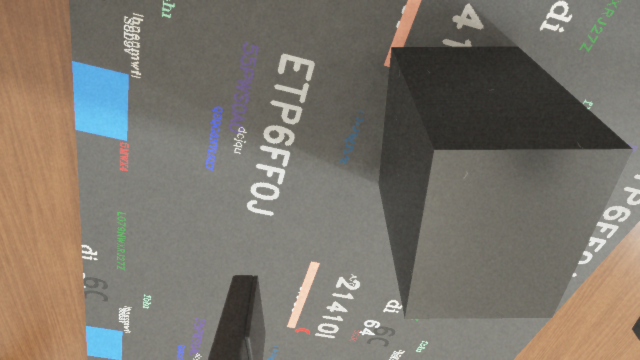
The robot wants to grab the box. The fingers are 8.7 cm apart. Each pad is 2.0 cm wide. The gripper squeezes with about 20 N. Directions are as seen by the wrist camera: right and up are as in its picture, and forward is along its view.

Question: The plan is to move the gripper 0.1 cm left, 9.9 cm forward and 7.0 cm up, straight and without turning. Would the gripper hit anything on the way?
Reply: Yes
